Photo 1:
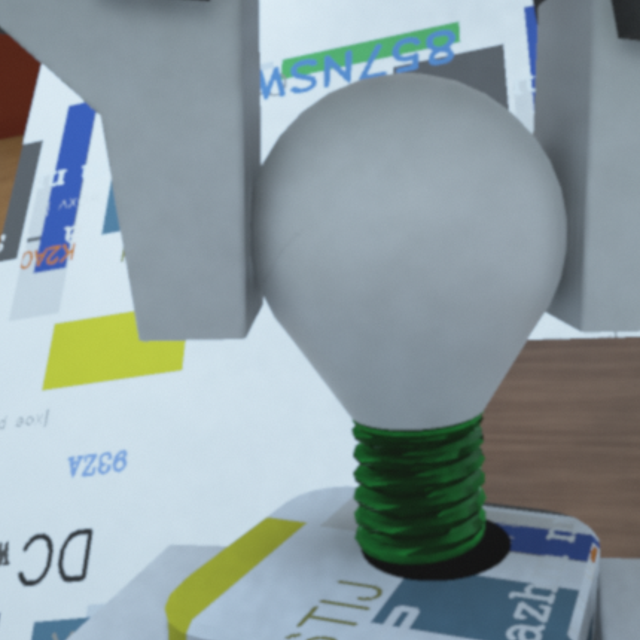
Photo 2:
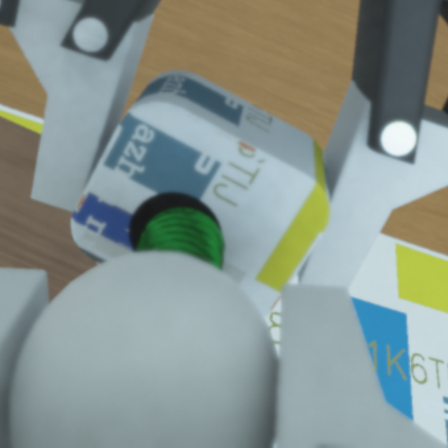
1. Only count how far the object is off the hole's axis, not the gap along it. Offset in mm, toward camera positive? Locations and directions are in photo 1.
-1 mm
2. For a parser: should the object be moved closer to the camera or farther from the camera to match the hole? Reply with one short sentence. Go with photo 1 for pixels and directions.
It should be moved closer to the camera.
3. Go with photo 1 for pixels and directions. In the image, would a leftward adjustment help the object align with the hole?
No
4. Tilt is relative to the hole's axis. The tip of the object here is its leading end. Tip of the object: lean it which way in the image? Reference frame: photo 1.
Left
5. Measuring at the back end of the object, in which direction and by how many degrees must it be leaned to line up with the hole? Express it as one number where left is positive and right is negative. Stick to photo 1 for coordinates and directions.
-2.5°
